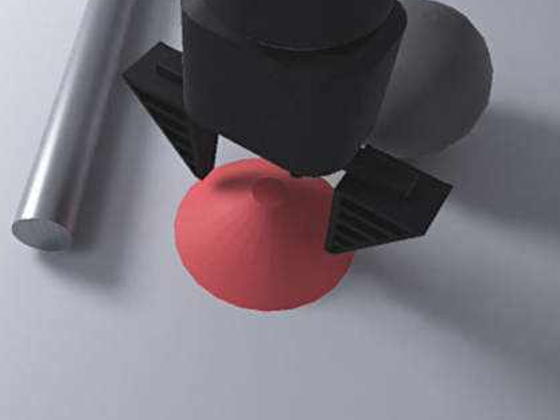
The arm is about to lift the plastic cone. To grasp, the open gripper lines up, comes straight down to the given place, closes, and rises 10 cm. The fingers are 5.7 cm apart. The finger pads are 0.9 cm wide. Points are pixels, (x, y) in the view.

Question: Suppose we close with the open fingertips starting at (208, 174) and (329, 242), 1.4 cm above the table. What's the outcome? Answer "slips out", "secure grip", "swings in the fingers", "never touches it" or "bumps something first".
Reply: slips out
